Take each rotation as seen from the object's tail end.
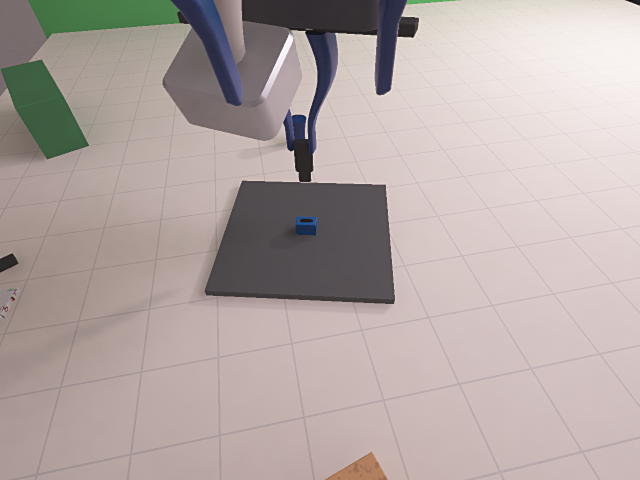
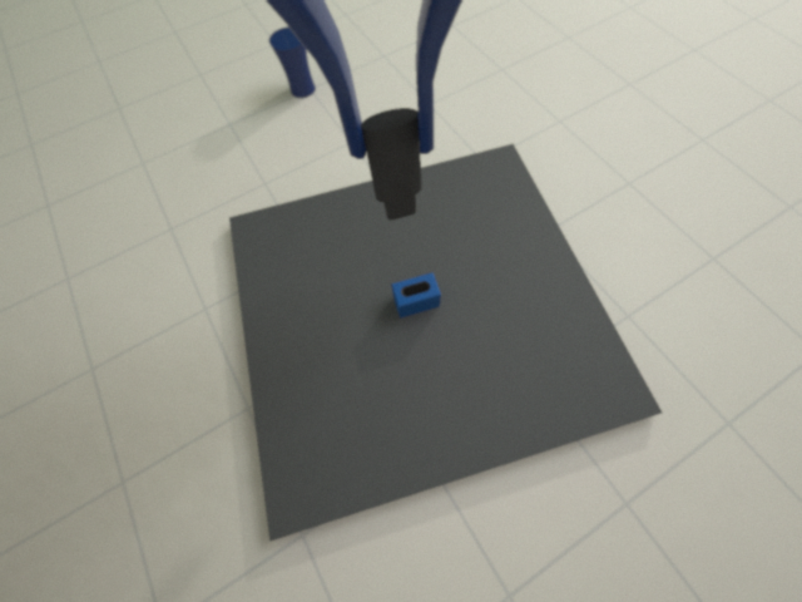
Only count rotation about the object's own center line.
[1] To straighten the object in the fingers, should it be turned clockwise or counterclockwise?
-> Clockwise

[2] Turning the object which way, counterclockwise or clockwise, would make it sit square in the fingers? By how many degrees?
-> 15° clockwise

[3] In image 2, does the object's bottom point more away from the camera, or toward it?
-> Away
